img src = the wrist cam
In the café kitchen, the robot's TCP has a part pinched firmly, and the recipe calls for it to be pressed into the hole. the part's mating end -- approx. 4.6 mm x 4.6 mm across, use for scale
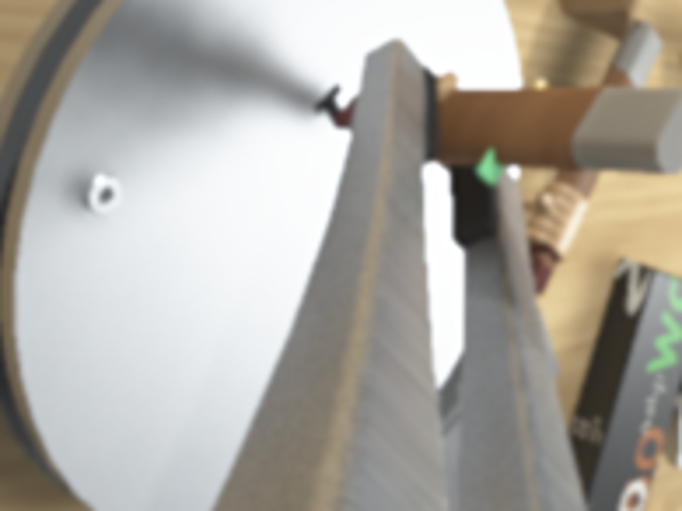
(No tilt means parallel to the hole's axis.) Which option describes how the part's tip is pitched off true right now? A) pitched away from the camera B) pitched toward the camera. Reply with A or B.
A
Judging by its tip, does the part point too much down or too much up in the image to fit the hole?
down
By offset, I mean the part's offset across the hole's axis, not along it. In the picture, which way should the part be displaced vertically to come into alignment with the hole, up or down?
Up
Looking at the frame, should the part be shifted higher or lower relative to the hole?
Higher
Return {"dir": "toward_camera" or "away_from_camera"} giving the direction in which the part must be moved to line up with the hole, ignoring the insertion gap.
{"dir": "toward_camera"}
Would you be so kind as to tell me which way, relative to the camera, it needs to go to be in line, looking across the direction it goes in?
Toward the camera
